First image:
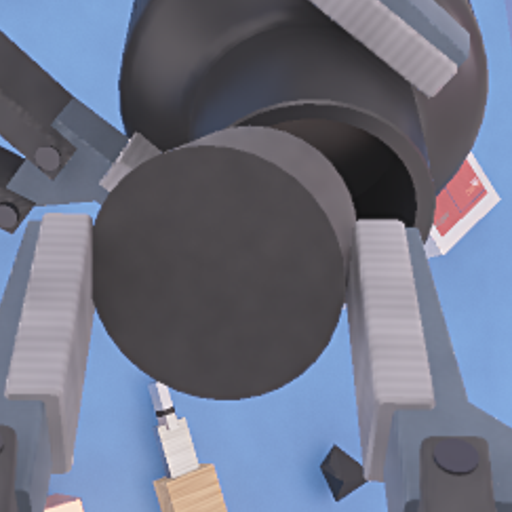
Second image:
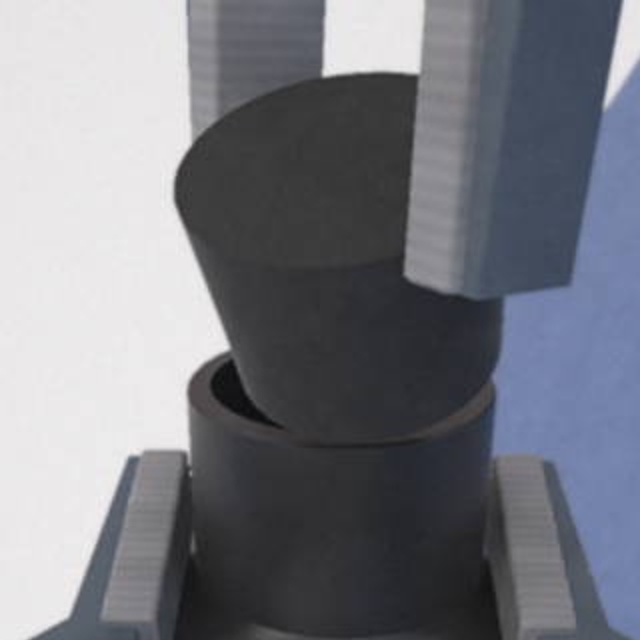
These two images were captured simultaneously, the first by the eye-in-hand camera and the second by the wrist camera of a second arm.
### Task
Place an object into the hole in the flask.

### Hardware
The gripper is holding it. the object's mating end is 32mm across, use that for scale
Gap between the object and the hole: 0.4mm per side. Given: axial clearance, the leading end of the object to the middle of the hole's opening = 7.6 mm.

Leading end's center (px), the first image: (253, 228)
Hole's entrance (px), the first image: (308, 212)
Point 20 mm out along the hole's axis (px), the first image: (313, 294)
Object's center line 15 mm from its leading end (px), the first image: (229, 256)
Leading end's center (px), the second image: (368, 346)
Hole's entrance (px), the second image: (341, 381)
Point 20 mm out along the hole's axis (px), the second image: (343, 221)
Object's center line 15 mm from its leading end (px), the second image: (352, 239)
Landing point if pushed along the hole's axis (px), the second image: (367, 407)
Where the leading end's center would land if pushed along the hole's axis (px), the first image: (253, 199)
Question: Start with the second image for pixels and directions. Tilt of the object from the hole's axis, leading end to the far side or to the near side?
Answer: Far side
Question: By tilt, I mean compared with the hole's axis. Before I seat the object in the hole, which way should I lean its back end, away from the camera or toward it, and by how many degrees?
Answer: Away from the camera, by 22.1 degrees.
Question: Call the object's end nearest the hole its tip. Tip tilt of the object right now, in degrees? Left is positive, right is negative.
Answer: -8.0°
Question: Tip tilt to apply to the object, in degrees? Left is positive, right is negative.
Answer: +8.0°
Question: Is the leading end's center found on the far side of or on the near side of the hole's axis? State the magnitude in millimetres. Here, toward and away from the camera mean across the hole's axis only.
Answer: 8 mm to the near side
